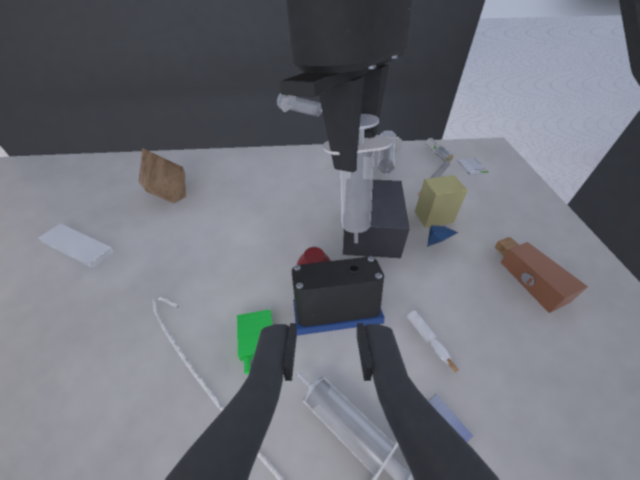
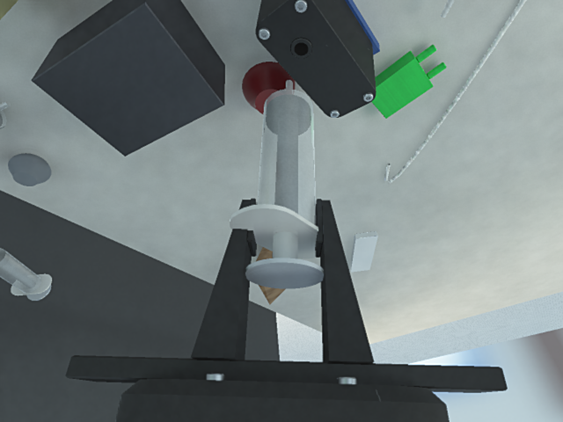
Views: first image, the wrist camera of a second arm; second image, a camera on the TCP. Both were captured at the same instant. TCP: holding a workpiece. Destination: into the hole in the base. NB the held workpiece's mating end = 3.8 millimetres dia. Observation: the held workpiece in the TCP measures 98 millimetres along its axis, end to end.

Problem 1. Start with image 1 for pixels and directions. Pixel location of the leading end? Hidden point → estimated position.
[355, 242]
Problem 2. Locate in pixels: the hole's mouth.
[354, 268]
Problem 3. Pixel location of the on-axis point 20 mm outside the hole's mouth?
[354, 249]
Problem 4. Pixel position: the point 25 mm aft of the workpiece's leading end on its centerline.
[356, 216]
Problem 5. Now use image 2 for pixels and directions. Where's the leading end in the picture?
[289, 82]
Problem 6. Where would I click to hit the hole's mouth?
[301, 49]
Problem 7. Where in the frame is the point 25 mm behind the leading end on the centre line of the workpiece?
[288, 120]
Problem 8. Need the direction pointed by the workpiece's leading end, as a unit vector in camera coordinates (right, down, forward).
[0.03, -0.87, 0.50]
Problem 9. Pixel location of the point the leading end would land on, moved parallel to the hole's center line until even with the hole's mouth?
[292, 51]
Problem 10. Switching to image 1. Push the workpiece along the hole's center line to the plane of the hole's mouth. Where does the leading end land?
[355, 264]
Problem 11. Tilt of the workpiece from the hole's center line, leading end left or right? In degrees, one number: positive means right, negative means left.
1
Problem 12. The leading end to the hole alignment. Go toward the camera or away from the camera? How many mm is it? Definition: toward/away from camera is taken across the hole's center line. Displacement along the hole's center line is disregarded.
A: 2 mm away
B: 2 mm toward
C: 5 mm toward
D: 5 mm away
C
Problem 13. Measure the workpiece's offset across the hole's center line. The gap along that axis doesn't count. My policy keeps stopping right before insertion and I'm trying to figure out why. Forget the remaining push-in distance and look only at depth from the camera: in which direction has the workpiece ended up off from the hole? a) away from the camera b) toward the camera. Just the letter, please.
a
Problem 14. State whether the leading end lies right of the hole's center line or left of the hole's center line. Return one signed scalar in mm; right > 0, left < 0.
1
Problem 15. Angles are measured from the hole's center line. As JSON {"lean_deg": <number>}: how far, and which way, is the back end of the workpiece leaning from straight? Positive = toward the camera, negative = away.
{"lean_deg": 3}
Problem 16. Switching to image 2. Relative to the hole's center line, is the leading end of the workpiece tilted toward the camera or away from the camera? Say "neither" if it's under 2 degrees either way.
neither
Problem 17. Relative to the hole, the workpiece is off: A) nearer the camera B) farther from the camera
B
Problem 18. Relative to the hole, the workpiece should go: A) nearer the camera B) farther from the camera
A
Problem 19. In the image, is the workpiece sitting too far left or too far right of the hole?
Left
